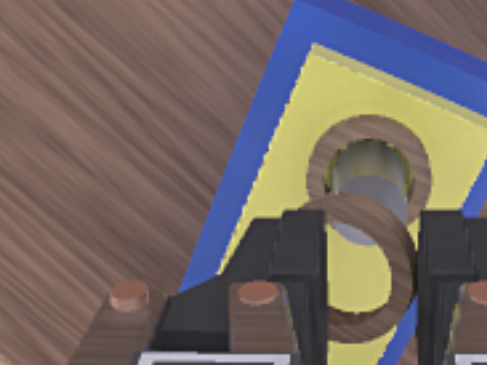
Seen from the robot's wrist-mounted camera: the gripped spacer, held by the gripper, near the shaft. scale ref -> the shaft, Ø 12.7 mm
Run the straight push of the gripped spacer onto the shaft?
No. Tilt the gripped spacer's tail end 19° right and 5° away from the camera, pivoting on its leading end. Move the gripped spacer 2.8 mm right and 2.5 mm towards the camera. Then push it straight on.
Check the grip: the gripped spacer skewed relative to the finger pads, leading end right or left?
right
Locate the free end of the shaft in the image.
(368, 211)
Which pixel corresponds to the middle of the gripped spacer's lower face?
(349, 263)
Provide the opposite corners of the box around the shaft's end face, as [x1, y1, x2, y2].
[330, 175, 407, 246]
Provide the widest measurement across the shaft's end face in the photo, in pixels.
77
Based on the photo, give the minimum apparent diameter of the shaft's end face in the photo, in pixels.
70
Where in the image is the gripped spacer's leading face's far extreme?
(345, 328)
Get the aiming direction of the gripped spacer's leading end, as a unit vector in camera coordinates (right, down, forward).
[0.32, -0.35, 0.88]
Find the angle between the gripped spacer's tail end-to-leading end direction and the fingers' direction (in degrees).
19
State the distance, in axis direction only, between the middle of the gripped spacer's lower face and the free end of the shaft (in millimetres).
13.8
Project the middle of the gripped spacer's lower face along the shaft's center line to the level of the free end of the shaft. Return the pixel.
(351, 224)
